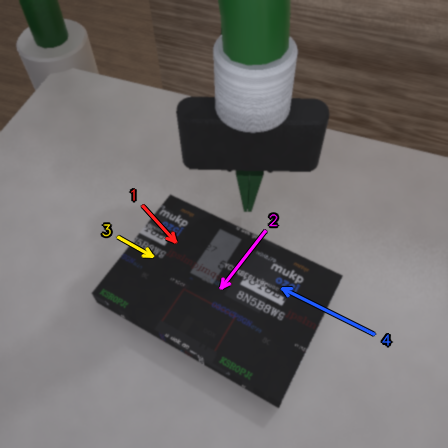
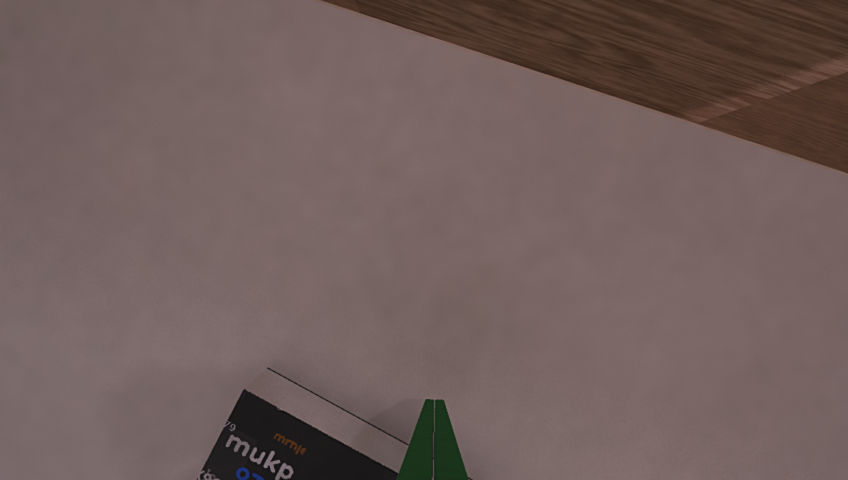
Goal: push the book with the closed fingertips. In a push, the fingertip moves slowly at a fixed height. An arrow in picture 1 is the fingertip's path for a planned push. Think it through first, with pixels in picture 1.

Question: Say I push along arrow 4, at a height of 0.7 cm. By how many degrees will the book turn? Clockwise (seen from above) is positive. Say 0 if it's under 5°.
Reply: Center of mass: (218, 289)
Path: (373, 334) to (282, 288)
Looking along the push, its line passes 3.0 cm right of the center of mass.
Pushing on the right turns it counterclockwise.
Answer: -10
